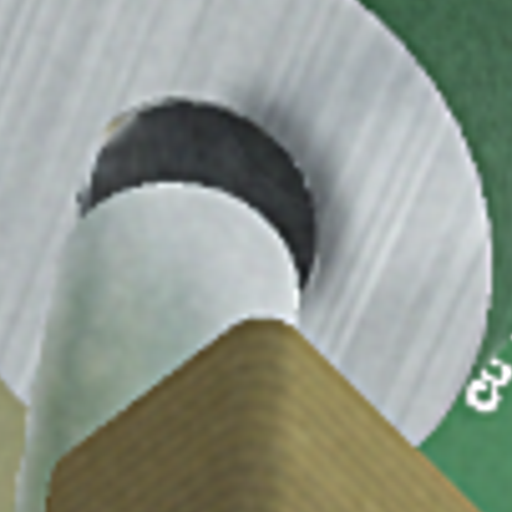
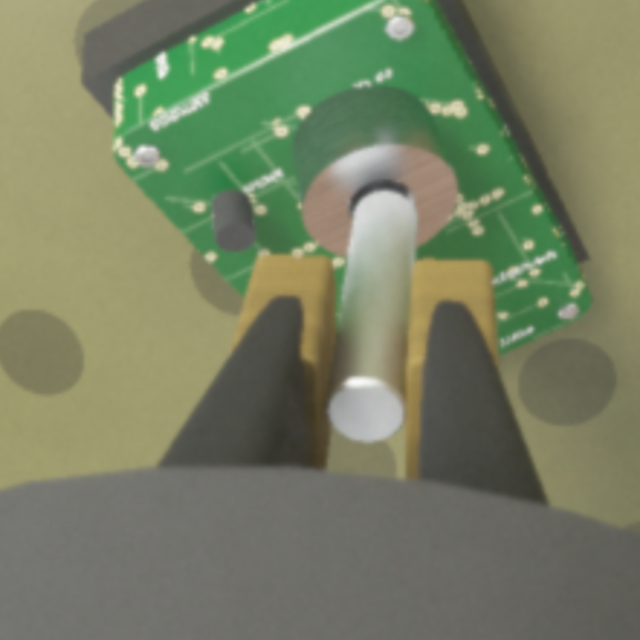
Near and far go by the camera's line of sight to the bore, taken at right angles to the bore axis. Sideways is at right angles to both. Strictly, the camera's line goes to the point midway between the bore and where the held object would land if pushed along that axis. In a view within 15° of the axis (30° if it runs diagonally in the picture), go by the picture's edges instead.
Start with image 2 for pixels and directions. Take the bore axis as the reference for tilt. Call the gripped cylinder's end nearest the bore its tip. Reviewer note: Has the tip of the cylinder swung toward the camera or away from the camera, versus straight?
The tip has swung 19° away from the camera.

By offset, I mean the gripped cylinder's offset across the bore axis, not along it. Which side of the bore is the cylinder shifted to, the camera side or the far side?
The camera side, 1 mm.

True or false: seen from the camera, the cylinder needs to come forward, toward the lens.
False

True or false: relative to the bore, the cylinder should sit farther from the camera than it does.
True

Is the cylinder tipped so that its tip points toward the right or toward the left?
Its tip points toward the right.

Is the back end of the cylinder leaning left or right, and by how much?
Left, 10°

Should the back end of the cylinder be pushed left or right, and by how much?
Right, 10°
